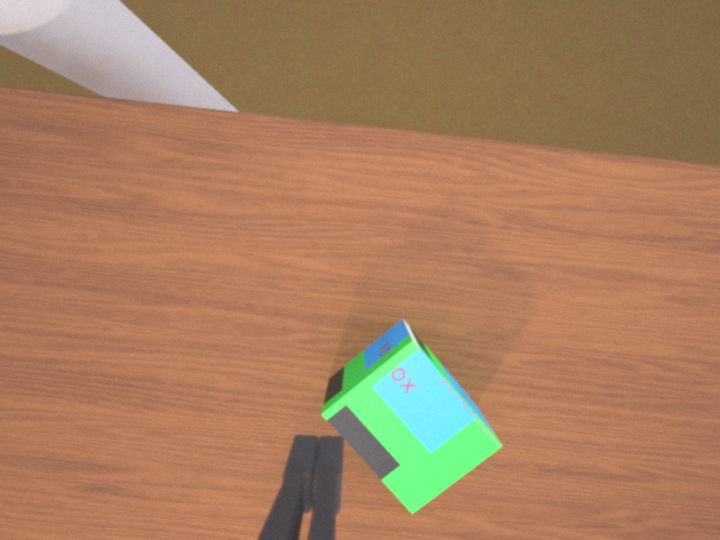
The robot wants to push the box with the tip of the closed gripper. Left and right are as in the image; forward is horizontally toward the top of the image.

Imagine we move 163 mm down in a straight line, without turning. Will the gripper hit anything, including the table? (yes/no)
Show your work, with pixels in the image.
Path of the gripper's tip: (318, 452) to (343, 316)
Height above the table: 152 mm to -10 mm
After 152 mm, a finger hits the table at (351, 313).
Answer: yes
